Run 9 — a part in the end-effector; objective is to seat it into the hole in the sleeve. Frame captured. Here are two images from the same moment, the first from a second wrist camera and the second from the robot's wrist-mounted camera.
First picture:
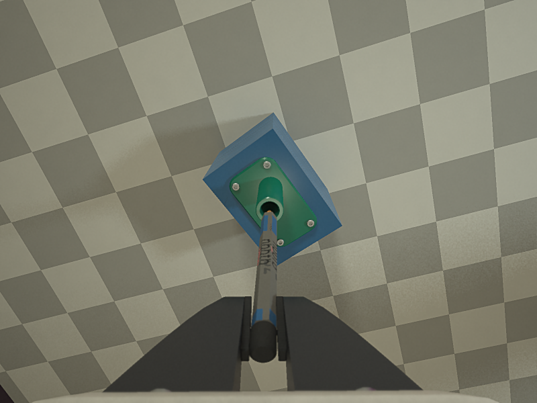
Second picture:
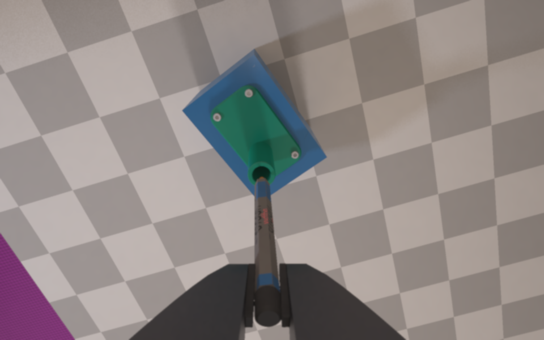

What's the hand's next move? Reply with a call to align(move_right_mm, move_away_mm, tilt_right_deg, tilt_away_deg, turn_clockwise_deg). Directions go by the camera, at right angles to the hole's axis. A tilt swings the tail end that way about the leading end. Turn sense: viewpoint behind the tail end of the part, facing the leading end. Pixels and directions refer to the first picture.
align(0.1, 0.7, 0, 0, 0)
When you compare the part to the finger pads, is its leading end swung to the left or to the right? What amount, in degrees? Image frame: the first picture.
Right, 2°
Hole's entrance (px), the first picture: (269, 210)
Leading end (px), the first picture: (269, 210)
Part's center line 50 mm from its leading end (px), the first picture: (267, 258)
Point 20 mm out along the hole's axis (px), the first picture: (268, 226)
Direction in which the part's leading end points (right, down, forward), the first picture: [0.02, -0.37, 0.93]
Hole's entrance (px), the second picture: (261, 174)
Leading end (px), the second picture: (261, 177)
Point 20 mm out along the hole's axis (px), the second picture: (262, 190)
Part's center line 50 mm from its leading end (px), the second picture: (263, 224)
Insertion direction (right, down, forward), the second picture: [-0.04, -0.37, 0.93]
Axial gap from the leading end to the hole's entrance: 1.8 mm
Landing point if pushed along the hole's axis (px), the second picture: (261, 176)
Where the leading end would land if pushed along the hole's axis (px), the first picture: (269, 209)
